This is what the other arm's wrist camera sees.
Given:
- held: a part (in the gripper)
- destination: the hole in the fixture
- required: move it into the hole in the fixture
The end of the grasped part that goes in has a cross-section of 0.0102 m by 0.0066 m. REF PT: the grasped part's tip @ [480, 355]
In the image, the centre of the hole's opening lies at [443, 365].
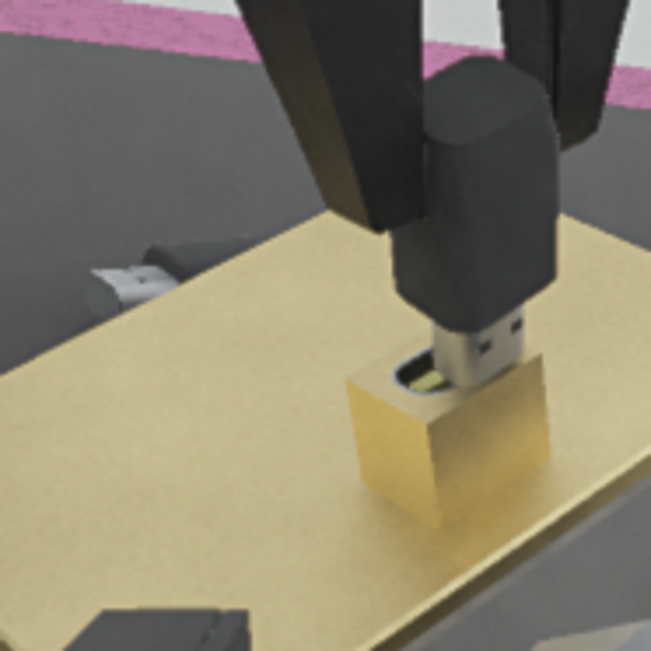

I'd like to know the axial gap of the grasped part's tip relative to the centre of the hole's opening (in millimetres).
0.9 mm

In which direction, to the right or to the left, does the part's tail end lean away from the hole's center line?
Right

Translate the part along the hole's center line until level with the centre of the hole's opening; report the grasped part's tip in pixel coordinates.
[480, 362]

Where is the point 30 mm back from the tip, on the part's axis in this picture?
[470, 126]

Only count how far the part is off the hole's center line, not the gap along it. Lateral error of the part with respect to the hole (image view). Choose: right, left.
Right

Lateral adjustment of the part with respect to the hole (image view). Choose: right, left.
Left

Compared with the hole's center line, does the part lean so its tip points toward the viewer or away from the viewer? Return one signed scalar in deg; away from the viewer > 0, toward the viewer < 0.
11

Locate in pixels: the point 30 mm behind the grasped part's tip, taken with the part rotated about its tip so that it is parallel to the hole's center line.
[450, 97]

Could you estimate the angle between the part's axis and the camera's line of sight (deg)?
46 deg

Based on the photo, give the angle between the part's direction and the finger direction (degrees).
12 deg
